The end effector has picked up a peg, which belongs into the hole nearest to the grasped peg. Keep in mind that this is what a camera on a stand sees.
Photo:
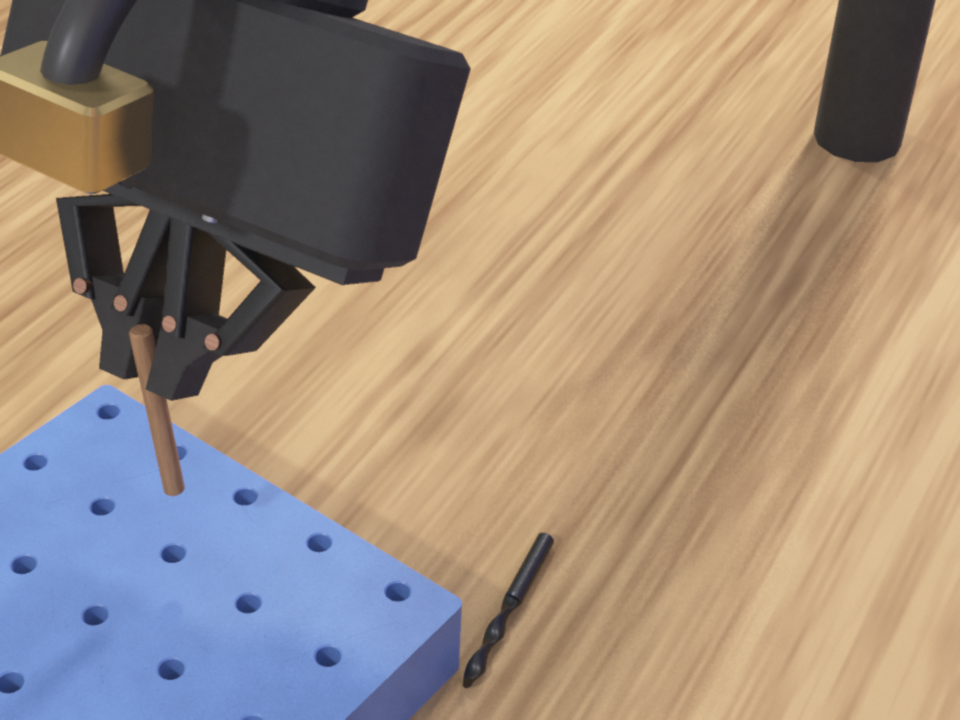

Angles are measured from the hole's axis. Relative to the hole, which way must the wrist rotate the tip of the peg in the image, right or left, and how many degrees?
Left, 3.6 degrees

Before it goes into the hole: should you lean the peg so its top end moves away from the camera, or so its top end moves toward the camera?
toward

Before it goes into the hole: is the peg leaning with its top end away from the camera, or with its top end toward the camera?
away

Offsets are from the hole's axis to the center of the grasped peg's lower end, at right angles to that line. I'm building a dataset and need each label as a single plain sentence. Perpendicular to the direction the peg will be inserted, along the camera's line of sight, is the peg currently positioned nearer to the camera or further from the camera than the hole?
It is positioned nearer to the camera.

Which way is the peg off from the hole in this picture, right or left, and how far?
Right, 3 mm
